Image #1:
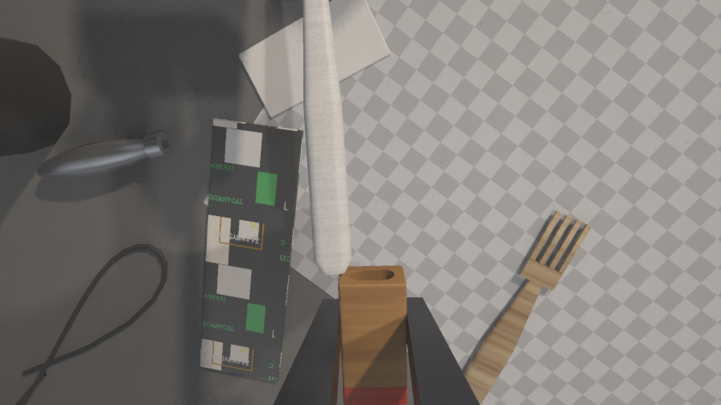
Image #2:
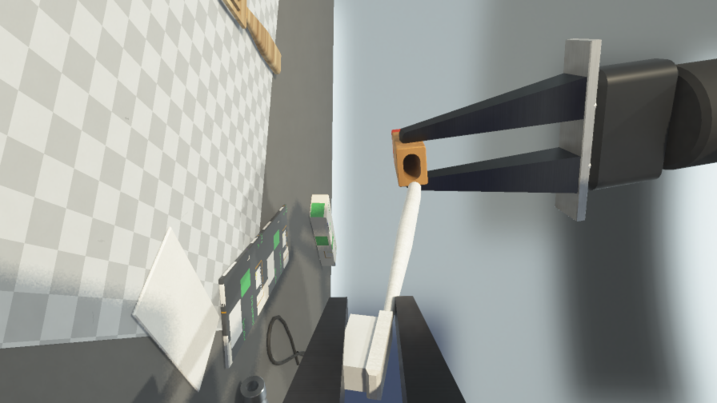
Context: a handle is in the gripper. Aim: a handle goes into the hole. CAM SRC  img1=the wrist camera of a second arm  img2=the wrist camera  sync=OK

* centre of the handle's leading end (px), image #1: (333, 272)
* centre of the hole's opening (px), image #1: (371, 274)
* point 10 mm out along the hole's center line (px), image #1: (371, 245)
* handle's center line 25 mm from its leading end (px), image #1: (328, 195)
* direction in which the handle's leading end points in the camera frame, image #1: [0.06, 1.00, 0.05]
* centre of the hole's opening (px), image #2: (412, 167)
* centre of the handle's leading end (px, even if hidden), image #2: (415, 189)
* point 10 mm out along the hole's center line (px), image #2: (413, 173)
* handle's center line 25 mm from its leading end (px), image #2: (410, 210)
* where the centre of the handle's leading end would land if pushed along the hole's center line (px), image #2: (414, 188)
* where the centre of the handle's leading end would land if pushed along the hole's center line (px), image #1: (333, 276)
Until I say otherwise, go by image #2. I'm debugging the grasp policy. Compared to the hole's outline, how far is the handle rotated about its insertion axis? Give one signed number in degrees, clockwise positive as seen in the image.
5°
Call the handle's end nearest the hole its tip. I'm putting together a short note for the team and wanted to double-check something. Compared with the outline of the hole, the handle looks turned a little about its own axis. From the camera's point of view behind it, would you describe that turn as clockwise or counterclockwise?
Clockwise
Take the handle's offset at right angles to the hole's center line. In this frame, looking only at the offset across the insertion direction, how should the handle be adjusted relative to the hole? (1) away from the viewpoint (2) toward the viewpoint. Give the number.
2
